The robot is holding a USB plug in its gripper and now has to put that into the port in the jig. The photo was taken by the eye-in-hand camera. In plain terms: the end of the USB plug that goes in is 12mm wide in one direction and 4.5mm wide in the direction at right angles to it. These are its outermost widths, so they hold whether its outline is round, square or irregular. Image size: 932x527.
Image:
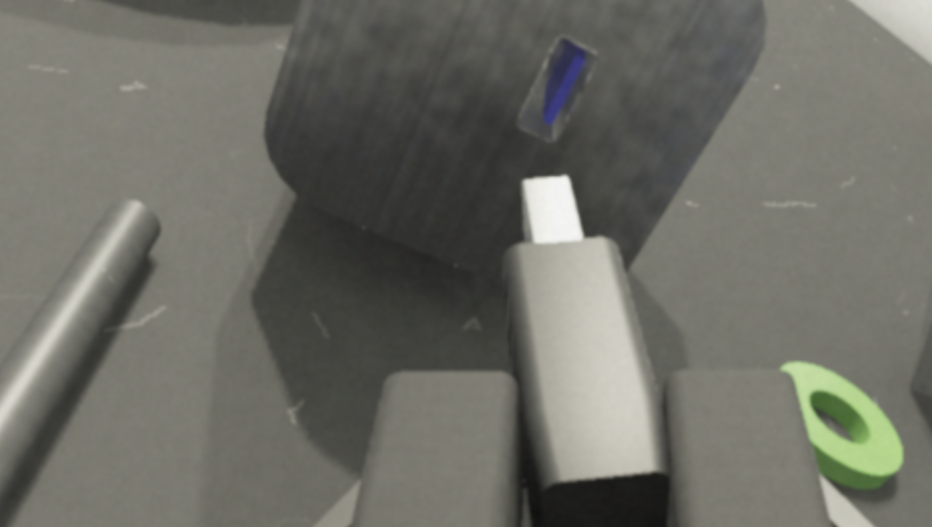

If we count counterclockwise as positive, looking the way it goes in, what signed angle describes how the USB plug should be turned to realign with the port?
-27°

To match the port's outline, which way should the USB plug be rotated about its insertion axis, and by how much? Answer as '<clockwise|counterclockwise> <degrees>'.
clockwise 27

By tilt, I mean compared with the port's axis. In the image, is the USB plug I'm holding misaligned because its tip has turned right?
No

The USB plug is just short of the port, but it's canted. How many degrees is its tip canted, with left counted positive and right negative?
+8°

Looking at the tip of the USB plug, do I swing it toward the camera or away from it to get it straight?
Away

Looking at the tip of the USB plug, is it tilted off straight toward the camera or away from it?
Toward

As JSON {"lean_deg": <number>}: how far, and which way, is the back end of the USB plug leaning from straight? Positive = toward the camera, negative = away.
{"lean_deg": -3}
